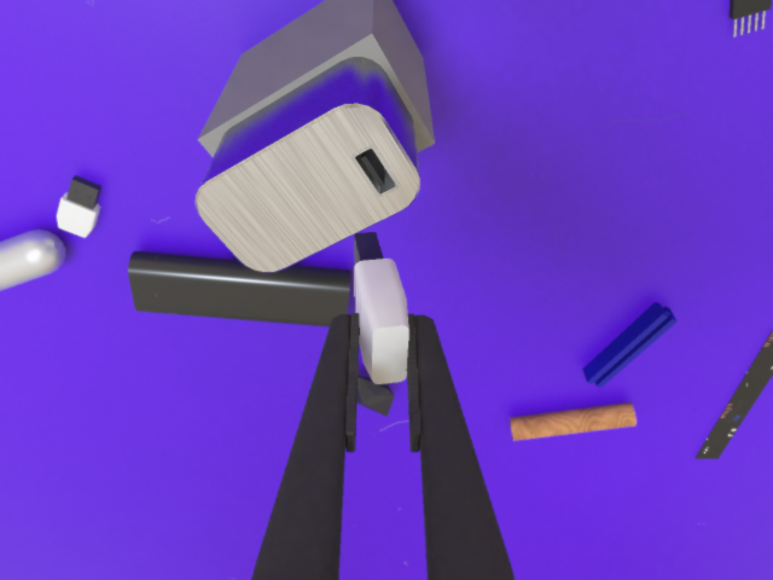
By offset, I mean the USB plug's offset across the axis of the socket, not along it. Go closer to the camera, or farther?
Farther.

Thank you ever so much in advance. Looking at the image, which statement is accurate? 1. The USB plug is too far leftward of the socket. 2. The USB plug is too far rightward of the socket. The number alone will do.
1

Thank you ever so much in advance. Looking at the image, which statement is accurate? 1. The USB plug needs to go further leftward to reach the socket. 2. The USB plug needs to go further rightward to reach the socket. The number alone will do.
2

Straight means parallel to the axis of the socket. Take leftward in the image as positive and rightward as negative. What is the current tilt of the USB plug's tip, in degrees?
9.6°

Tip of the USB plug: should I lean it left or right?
Right.

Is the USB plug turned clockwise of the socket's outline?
Yes.

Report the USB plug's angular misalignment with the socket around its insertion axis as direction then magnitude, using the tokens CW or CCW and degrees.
CW 31.1

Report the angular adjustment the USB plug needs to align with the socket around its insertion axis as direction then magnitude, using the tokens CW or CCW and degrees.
CCW 31.1

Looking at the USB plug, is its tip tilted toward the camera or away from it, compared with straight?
away

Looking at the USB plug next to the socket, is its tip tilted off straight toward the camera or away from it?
Its tip is tilted off away from the camera.
